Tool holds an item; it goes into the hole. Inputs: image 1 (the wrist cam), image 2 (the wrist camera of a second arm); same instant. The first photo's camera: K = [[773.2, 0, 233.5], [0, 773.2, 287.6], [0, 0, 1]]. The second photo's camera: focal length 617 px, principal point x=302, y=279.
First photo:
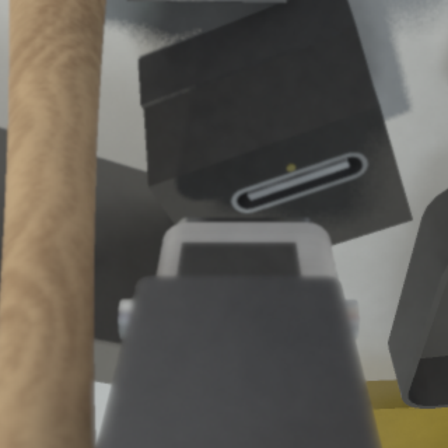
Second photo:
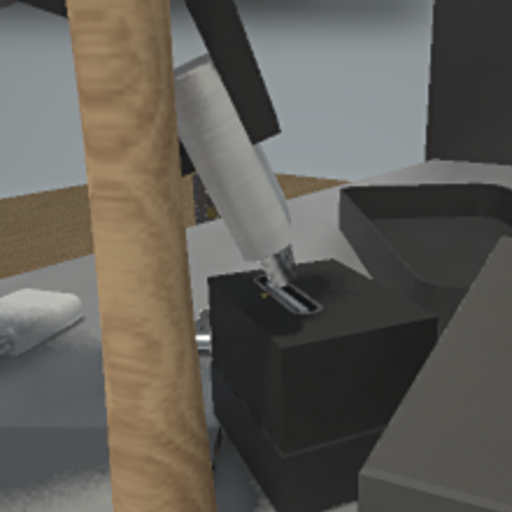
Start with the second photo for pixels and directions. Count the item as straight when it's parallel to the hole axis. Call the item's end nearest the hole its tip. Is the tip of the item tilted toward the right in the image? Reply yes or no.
yes
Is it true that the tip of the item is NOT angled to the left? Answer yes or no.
yes
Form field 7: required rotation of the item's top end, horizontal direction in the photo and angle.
Right, 23°
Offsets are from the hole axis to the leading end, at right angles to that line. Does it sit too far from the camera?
No.
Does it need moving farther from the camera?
Yes.
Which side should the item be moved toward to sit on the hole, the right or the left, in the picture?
right
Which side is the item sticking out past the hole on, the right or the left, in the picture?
left
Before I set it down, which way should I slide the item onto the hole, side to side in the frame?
Right
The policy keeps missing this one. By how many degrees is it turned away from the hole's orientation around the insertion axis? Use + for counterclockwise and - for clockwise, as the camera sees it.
-22°
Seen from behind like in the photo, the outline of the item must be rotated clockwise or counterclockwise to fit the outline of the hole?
counterclockwise
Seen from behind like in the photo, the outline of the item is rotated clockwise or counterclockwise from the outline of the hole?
clockwise
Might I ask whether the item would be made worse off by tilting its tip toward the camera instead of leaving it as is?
No
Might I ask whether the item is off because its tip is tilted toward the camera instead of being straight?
No
